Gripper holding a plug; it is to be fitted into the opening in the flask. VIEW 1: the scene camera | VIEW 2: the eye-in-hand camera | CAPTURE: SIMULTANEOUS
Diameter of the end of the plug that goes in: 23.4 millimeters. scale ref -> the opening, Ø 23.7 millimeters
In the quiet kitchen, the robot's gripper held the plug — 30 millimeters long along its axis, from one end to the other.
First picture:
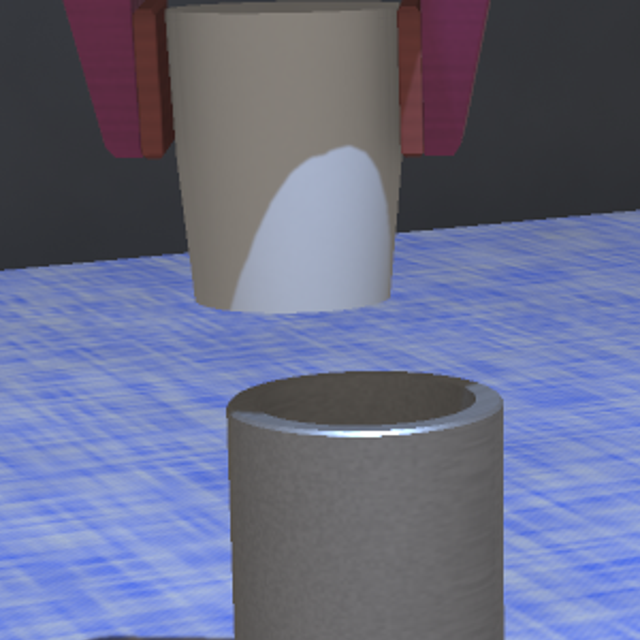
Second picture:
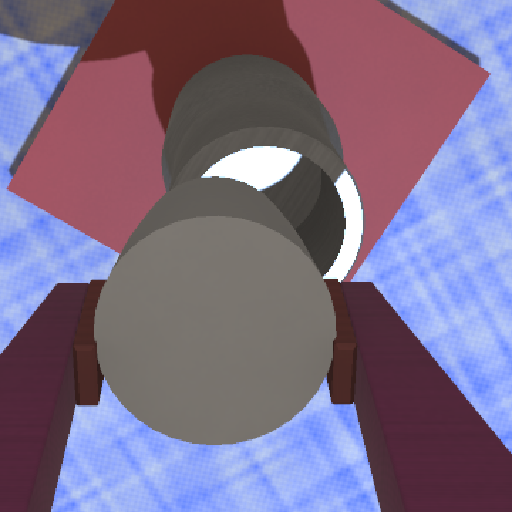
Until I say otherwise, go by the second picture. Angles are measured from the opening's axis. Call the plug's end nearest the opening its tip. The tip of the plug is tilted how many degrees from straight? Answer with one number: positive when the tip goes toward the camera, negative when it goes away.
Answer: -2°

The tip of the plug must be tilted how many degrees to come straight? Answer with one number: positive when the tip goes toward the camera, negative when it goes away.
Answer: +2°

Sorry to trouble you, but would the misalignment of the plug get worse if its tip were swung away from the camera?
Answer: Yes

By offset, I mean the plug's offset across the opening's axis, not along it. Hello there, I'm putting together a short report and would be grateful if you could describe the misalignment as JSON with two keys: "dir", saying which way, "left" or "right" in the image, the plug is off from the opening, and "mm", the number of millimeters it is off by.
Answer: {"dir": "left", "mm": 7.4}
